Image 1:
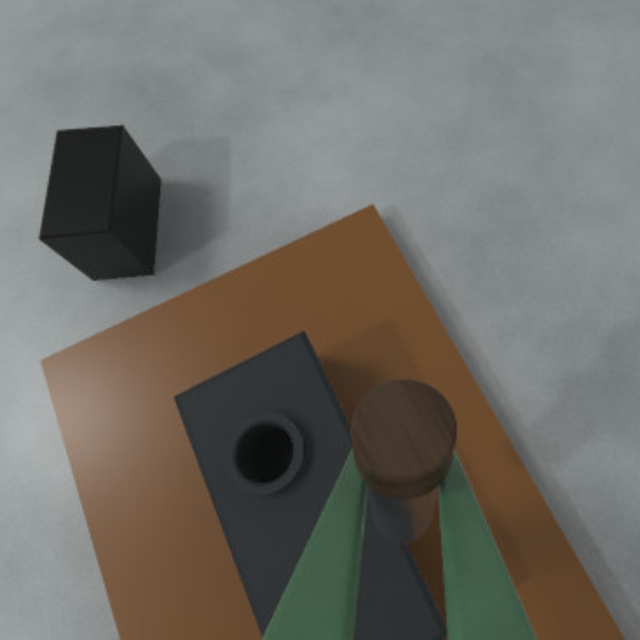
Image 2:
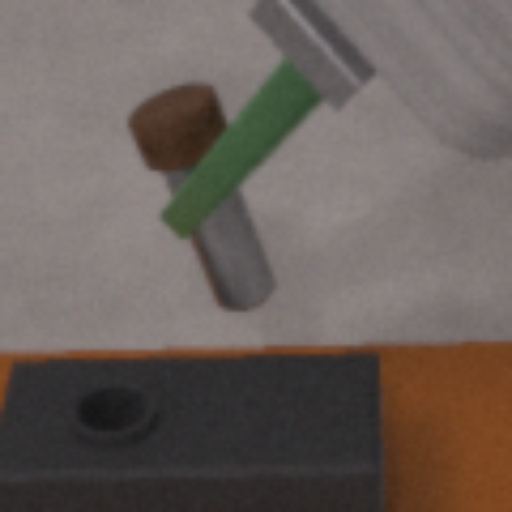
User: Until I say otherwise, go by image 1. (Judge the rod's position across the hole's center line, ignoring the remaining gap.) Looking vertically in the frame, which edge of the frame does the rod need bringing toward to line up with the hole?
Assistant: The top edge
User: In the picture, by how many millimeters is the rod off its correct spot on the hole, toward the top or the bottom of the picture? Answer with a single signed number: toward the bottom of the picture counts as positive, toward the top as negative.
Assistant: +12.1 mm
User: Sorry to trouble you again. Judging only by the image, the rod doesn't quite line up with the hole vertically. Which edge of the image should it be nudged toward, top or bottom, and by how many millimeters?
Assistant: Top, 12.1 mm
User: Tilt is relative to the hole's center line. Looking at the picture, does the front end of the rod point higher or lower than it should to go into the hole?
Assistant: lower
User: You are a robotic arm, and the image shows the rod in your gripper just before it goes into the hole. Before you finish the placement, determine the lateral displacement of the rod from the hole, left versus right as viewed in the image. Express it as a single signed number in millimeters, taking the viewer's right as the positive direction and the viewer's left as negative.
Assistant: +30.7 mm
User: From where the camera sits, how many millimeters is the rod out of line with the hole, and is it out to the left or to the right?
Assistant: 30.7 mm, to the right
